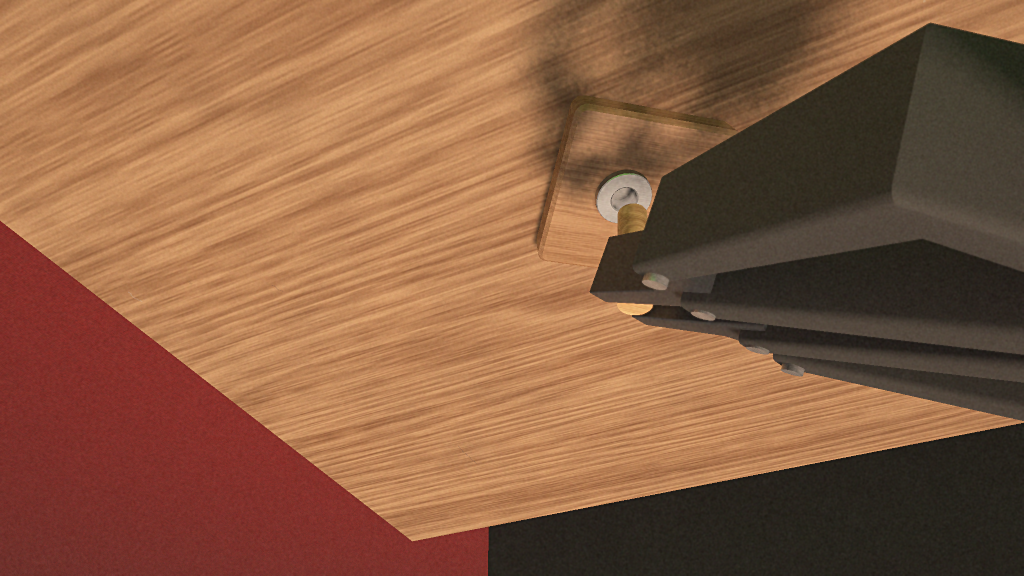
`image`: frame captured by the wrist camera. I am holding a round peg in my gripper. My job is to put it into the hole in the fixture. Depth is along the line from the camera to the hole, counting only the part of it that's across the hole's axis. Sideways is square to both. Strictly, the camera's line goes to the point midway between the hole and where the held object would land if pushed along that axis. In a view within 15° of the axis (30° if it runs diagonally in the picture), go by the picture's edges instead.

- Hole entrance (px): x=624, y=199
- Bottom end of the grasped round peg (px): x=632, y=214
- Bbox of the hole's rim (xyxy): [611, 188, 637, 211]
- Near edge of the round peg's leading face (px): x=626, y=204
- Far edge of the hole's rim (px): x=629, y=209
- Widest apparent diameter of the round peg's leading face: 30 px
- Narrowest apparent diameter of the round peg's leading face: 22 px
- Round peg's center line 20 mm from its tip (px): x=633, y=258
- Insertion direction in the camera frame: [-0.02, -0.62, 0.79]
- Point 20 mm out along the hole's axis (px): x=636, y=224
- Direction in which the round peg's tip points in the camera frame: [0.16, -0.75, 0.64]
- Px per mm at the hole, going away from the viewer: 2.1
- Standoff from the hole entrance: 39 mm
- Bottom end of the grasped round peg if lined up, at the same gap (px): x=649, y=252
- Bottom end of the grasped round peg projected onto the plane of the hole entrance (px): x=608, y=165
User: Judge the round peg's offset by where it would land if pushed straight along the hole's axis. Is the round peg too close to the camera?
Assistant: Yes.
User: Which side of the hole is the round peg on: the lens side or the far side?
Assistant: the lens side
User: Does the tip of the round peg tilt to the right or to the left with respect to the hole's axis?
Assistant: Right
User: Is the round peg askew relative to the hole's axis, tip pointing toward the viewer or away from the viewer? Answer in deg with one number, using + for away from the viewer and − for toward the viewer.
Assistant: -4
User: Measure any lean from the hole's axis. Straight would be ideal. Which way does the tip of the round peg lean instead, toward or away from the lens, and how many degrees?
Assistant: Toward the lens, 4°
